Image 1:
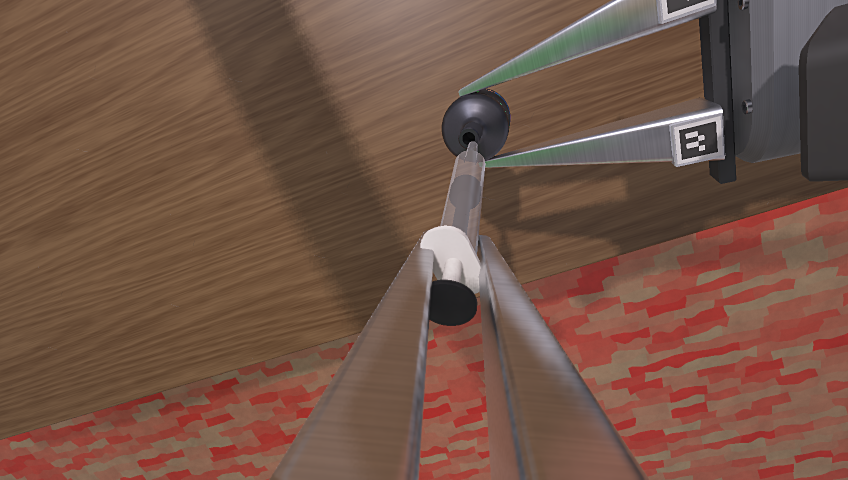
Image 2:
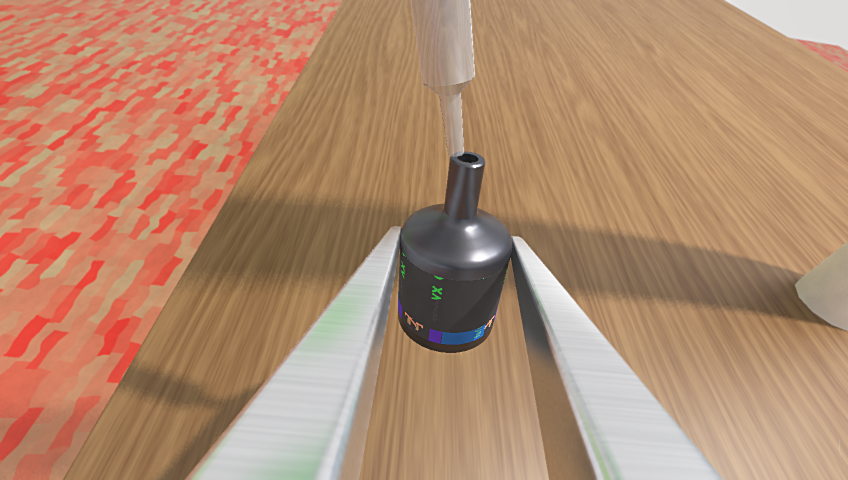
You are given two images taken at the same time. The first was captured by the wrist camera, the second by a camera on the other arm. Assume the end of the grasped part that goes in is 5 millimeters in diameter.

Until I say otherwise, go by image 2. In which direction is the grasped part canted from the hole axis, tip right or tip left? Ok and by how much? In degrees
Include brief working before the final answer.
Tip at (455, 153)
30 mm back along its center line: (441, 14)
If it were straight, that would be at (473, 13)
The difference has a component of 31.2 px left
At about 4.94 px/mm, that's 31.2 / 4.94 = 6.3 mm
Its back end leans asin(6.3 / 30) = 12° that way, so its tip points right
Answer: right, 12 degrees
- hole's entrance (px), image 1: (468, 138)
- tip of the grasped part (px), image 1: (472, 145)
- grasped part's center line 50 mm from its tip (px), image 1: (462, 210)
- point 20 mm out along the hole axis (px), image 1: (462, 148)
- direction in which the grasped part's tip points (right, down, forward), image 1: [0.16, -0.60, 0.78]
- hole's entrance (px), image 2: (467, 158)
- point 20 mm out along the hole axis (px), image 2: (479, 73)
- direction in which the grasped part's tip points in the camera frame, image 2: [0.14, 0.82, 0.56]
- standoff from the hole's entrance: 1.4 mm
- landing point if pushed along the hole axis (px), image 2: (455, 158)
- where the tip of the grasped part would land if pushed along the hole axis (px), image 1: (473, 145)
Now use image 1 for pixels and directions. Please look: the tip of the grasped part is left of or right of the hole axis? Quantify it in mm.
right, 2.1 mm
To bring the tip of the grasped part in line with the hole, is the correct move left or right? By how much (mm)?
left, 2.1 mm
